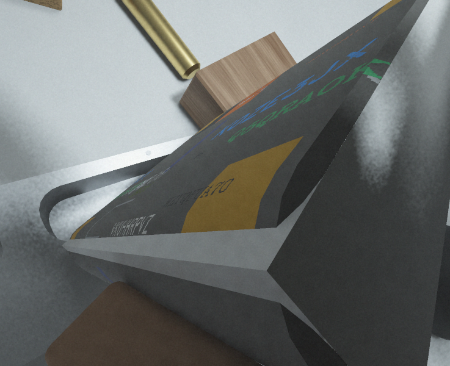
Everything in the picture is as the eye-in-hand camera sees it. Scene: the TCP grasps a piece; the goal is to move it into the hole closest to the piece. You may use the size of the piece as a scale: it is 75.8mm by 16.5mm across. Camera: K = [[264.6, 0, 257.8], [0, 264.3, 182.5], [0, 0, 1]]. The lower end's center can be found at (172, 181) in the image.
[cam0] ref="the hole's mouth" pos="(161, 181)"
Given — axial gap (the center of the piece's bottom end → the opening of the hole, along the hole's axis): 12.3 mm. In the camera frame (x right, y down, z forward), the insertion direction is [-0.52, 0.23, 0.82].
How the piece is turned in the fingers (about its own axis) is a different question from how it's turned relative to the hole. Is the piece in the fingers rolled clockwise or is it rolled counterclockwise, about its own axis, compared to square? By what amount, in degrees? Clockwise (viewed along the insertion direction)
0°
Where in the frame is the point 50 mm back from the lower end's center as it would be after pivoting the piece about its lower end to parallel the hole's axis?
(233, 126)
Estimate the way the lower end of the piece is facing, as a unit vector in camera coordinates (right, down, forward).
[-0.64, 0.17, 0.75]
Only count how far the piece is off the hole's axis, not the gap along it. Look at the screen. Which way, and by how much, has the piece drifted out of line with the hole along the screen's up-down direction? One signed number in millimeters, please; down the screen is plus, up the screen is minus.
+2.9 mm
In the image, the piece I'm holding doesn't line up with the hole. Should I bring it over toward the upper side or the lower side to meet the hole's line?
upper
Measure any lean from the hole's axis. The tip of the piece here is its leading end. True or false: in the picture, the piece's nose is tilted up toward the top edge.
True
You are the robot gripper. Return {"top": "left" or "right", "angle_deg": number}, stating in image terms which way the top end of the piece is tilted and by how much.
{"top": "right", "angle_deg": 8}
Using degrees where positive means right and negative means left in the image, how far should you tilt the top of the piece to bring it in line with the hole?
-8°
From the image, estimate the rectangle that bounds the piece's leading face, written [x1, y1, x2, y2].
[74, 122, 235, 271]
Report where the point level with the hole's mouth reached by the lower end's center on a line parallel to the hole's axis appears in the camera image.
(164, 189)
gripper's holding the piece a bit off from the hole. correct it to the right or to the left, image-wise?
to the left
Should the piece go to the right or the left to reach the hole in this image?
The left
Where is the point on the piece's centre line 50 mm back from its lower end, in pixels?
(261, 144)
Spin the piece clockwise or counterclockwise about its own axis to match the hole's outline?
Clockwise
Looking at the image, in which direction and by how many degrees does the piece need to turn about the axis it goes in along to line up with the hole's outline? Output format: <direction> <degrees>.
clockwise 21
